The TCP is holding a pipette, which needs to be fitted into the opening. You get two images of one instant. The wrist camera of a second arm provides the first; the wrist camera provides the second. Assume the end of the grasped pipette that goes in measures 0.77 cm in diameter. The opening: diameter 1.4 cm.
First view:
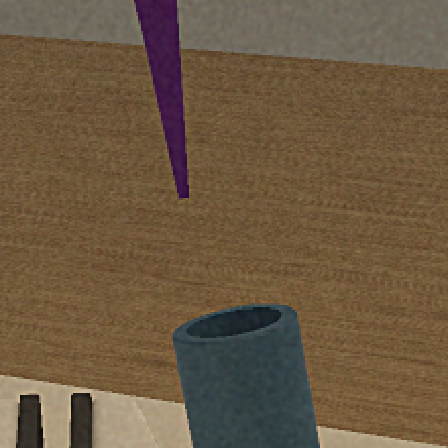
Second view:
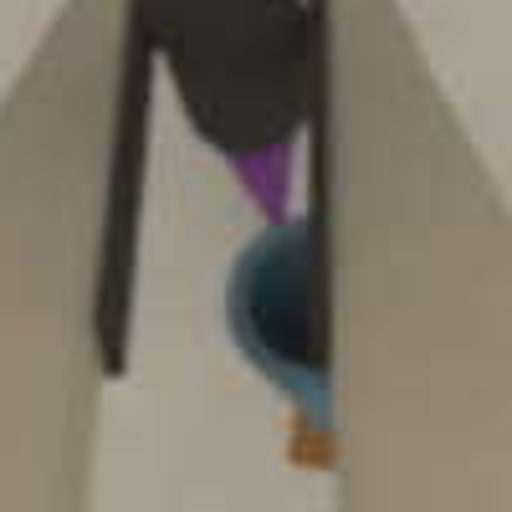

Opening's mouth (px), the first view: [234, 322]
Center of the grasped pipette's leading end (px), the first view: [184, 197]
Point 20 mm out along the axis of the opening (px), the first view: [209, 183]
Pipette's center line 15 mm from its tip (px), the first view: [168, 86]
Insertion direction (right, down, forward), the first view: [0.19, 0.91, 0.38]
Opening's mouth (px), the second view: [312, 299]
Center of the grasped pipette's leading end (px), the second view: [277, 222]
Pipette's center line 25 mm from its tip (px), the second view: [260, 149]
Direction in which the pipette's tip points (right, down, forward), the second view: [0.02, 0.29, 0.96]
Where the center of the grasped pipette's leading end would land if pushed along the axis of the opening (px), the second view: [303, 264]
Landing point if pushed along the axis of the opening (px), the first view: [208, 326]
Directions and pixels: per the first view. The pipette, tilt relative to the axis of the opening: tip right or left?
Left
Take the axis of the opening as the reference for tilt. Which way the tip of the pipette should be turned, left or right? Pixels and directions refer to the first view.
It should be turned to the right.
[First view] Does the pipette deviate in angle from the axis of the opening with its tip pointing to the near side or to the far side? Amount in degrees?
Near side, 5°
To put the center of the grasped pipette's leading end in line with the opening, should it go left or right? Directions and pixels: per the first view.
Right
